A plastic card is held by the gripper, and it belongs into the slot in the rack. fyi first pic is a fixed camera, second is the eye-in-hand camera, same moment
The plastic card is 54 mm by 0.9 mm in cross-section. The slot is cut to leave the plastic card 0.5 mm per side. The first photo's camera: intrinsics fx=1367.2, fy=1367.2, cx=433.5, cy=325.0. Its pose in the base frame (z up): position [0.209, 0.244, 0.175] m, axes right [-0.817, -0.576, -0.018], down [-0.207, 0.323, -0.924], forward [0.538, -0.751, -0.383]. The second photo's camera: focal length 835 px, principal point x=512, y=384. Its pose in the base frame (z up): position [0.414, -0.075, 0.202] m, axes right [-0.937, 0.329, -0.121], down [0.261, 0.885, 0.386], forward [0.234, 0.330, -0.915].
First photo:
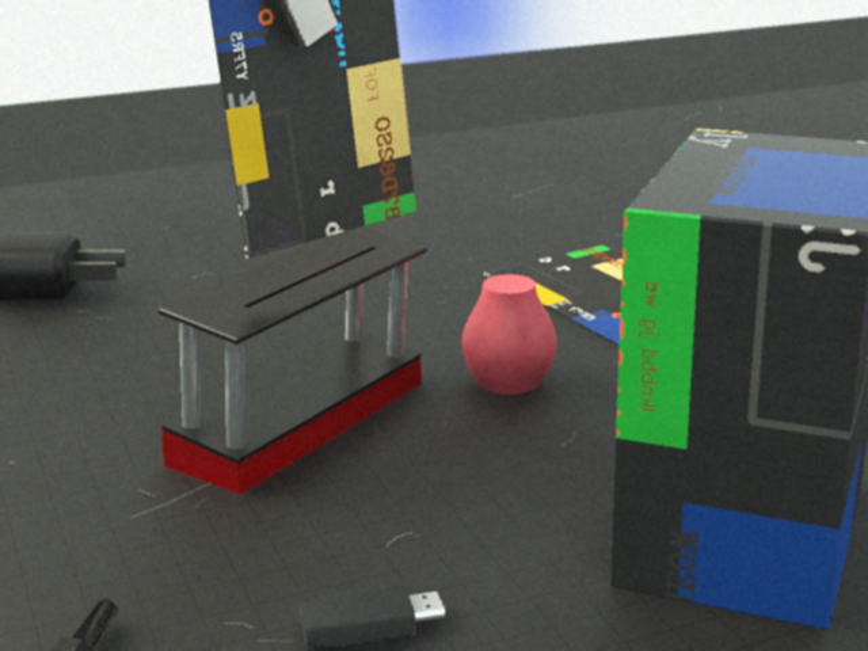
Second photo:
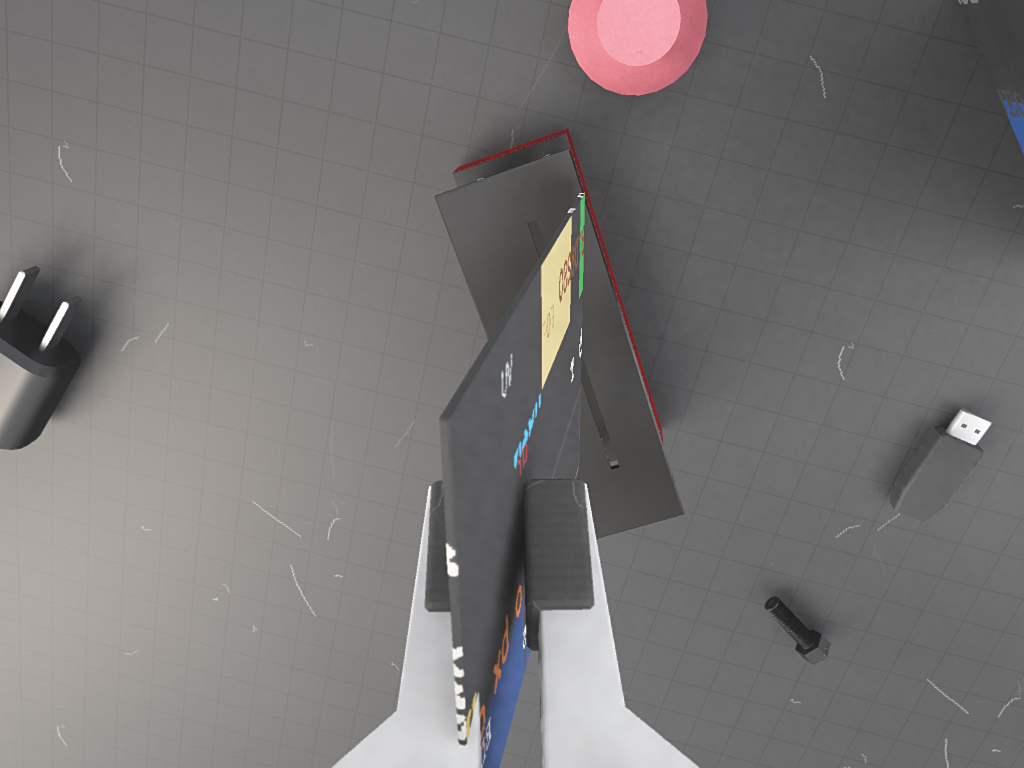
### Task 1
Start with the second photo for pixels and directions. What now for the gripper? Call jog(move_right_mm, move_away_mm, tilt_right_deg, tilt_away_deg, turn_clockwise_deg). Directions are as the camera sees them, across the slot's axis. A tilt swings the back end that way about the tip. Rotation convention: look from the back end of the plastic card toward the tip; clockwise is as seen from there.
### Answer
jog(-1.0, 6.1, 10, -2, -19)
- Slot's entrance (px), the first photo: x=314, y=275
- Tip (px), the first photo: x=334, y=234
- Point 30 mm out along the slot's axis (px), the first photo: x=316, y=170
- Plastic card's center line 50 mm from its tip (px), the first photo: x=311, y=49
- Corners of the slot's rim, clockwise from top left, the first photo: x=244, y=305, x=371, y=246, x=376, y=248, x=249, y=307
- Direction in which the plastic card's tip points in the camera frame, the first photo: [0.10, 0.94, 0.34]
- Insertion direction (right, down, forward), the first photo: [-0.06, 0.90, 0.43]
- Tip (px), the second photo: x=579, y=339
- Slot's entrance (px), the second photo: x=575, y=351
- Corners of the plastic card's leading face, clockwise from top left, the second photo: x=579, y=200, x=584, y=201, x=579, y=459, x=574, y=459
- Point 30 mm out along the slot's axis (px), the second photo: x=582, y=410
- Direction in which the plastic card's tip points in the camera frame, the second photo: [0.20, -0.41, 0.89]
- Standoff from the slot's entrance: 11 mm
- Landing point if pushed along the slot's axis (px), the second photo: x=577, y=322
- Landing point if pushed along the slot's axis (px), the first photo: x=333, y=271
